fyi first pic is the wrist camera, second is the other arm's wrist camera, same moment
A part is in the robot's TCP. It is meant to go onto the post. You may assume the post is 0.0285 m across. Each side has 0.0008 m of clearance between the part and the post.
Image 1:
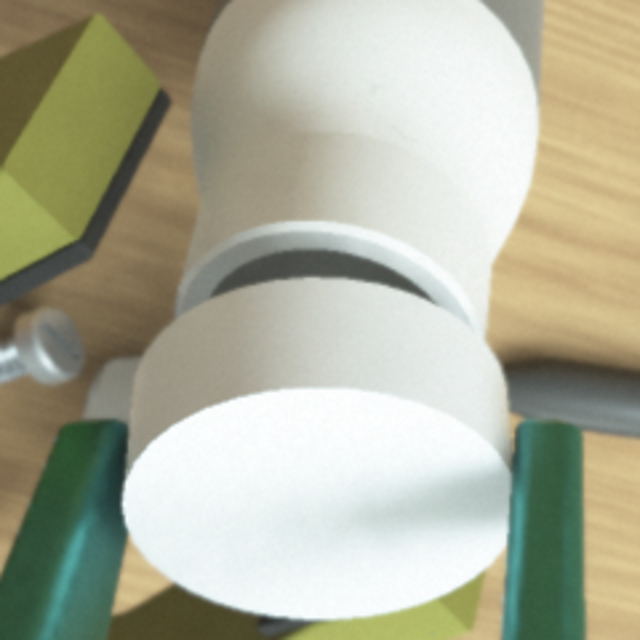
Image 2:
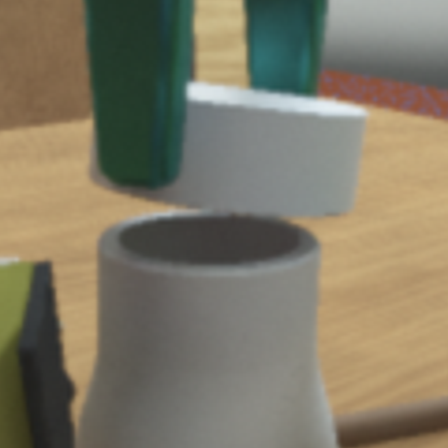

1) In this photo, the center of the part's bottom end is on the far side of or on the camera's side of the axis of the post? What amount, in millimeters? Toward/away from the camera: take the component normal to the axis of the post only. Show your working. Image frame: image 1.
Image 1: leading end at (323, 408), post at (329, 346)
Image 2: leading end at (221, 190), post at (209, 237)
Let g be the gap along the axis, d the offset away from image 1's camera, and s the offset to the right in image 1
s ≈ 0.4 mm
In image 1 it looks 5.6 mm out along the axis: 0.72 g + 0.69 d = 5.6
In image 2 it looks 5.8 mm out along the axis: 0.96 g - 0.18 d + 0.21 s = 5.8
Solving: g = 6.3 mm, d = 1.6 mm
Answer: Far side, 1.6 mm
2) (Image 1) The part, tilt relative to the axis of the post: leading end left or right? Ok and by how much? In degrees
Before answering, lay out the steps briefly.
Leading end at (323, 408)
10 mm back along its center line: (324, 497)
If it were straight, that would be at (309, 494)
The difference has a component of 15.3 px right
At about 11.68 px/mm, that's 15.3 / 11.68 = 1.3 mm
Its tail end leans asin(1.3 / 10) = 7° that way, so its leading end points left
Answer: Left, 7°
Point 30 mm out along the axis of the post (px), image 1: (284, 616)
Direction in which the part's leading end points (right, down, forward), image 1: [-0.08, -0.83, 0.55]
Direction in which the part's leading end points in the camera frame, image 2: [-0.12, 0.97, 0.20]
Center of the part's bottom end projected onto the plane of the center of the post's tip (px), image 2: (220, 239)
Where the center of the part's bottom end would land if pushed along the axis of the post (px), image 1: (331, 358)
